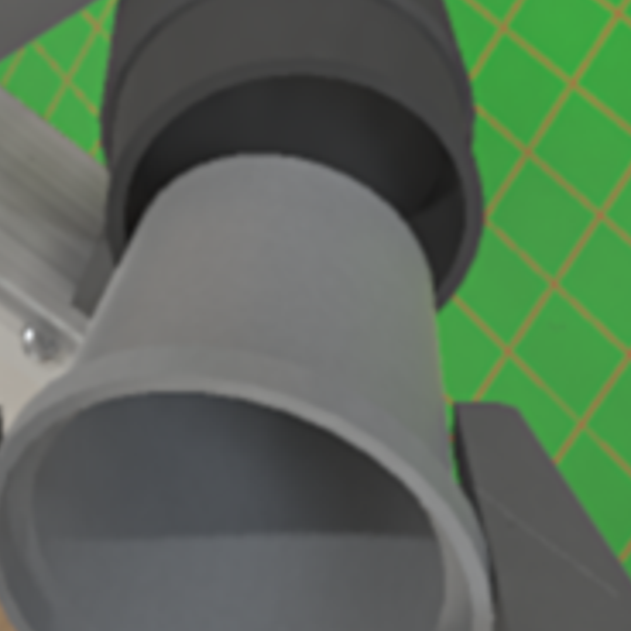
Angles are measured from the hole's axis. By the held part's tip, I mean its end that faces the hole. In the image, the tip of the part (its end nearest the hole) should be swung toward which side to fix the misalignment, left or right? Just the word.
left
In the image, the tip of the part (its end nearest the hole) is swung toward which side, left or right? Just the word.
right
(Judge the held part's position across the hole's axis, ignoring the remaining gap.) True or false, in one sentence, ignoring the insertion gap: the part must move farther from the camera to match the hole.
False, it must not move farther from the camera.
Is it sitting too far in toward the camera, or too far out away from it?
Too far out away from it
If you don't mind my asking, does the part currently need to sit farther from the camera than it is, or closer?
closer
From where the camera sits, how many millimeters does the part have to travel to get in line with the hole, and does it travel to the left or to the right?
1.4 mm, to the right
